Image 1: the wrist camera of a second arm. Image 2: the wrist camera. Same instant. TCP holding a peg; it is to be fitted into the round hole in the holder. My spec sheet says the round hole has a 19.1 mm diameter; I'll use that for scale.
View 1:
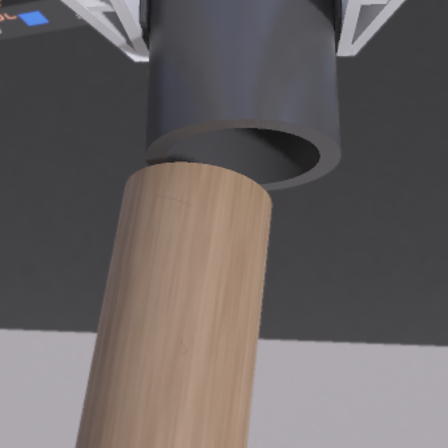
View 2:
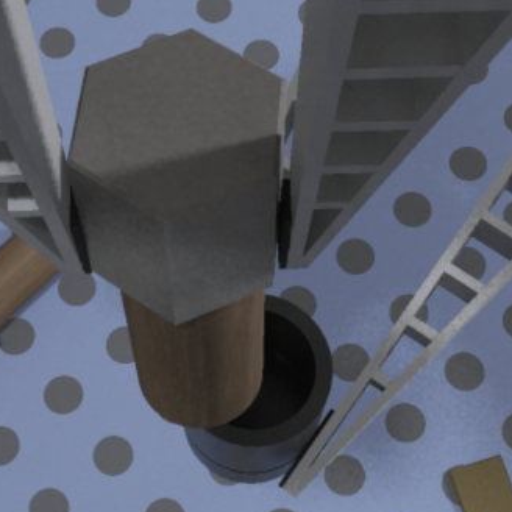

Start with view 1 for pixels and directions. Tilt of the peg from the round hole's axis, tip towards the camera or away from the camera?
away
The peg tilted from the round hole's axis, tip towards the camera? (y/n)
no
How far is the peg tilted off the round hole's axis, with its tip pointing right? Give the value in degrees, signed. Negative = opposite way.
6.9
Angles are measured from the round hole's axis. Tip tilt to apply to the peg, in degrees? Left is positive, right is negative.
+6.9°
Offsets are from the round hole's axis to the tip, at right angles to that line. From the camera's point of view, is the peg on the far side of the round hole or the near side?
The far side
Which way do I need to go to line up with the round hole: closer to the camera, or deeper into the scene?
Closer to the camera.
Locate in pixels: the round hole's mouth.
(243, 158)
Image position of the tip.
(198, 198)
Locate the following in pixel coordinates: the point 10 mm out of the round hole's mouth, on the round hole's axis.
(244, 236)
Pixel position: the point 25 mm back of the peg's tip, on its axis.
(169, 394)
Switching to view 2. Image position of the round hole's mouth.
(253, 368)
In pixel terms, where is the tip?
(200, 369)
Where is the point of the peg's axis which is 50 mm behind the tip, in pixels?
(184, 190)
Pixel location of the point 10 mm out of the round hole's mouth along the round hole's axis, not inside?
(255, 351)
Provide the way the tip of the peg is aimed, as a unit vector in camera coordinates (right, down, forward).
[0.05, 0.48, 0.88]
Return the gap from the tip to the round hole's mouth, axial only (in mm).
3 mm
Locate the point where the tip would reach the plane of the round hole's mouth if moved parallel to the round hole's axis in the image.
(200, 374)
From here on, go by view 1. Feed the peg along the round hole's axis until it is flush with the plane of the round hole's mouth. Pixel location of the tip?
(198, 175)
